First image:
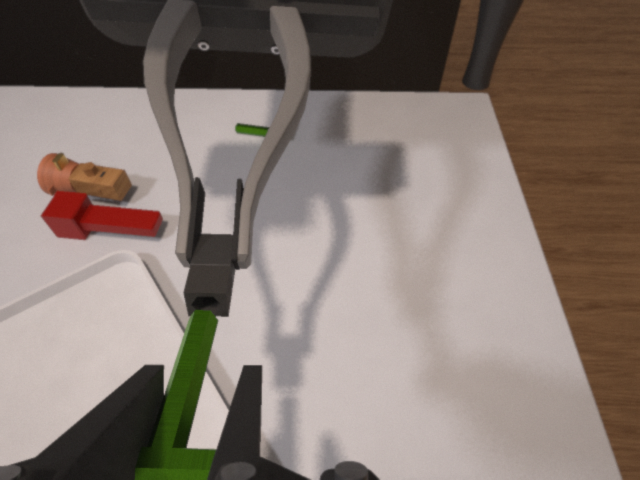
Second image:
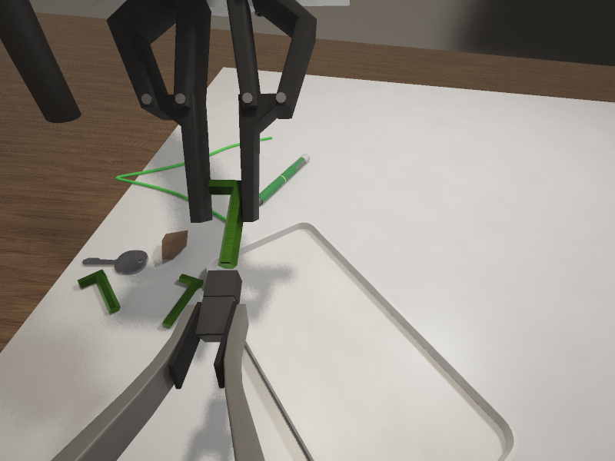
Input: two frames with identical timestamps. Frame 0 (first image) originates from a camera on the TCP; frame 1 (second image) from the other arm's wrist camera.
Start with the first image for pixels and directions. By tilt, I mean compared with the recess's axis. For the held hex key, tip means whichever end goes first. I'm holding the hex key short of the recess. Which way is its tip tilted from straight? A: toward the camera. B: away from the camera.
B

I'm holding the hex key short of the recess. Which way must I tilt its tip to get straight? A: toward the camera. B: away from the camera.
A

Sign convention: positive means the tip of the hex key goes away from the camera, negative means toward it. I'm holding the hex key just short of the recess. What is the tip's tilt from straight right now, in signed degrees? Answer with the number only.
6

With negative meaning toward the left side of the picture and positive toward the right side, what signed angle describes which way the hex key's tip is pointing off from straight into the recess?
+4°

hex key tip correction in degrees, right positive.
-4

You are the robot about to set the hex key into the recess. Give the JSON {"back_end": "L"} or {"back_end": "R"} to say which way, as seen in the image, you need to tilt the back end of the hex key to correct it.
{"back_end": "R"}
